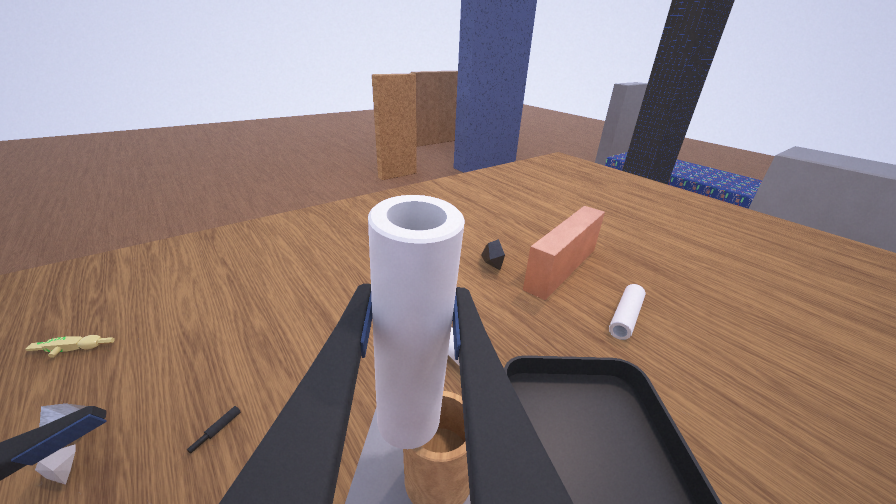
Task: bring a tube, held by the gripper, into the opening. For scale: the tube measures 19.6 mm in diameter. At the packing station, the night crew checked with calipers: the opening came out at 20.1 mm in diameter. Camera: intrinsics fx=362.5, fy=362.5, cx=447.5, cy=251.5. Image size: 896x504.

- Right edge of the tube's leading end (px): (439, 418)
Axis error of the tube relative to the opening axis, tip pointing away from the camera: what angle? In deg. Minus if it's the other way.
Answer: +3
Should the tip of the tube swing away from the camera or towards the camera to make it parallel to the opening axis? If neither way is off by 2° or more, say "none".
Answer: Towards
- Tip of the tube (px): (408, 417)
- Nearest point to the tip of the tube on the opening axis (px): (440, 415)
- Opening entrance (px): (440, 422)
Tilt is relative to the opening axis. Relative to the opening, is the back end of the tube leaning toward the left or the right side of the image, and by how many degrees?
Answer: Toward the right side, 3 degrees
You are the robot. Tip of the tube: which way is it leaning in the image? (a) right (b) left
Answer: b
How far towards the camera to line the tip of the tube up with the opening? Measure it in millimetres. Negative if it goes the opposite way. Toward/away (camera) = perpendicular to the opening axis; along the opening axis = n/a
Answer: -0.4
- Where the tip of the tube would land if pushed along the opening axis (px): (408, 424)
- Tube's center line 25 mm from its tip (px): (410, 367)
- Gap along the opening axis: 3.3 mm
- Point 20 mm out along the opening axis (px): (442, 380)
